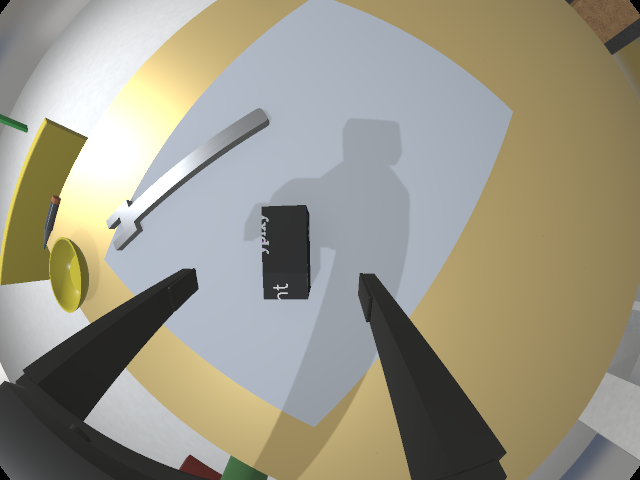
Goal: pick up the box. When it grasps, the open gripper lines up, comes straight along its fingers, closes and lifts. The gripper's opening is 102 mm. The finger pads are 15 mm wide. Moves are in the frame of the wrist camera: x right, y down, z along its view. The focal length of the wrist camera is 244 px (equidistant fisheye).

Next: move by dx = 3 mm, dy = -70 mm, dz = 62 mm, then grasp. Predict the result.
The fingers miss it, and close on air.

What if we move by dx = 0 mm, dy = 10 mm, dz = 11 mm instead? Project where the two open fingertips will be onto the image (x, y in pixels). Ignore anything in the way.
[205, 290] and [355, 296]

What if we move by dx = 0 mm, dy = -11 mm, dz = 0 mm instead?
[196, 261] and [358, 265]

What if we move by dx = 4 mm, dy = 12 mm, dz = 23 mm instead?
[217, 290] and [359, 295]
